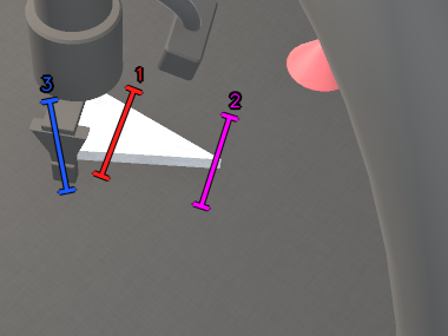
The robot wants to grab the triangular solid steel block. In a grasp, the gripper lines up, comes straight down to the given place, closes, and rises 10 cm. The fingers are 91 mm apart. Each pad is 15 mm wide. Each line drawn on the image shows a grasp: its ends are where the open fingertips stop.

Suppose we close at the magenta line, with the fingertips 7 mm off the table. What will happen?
It swings in the fingers, since they grip too far from its center of mass.
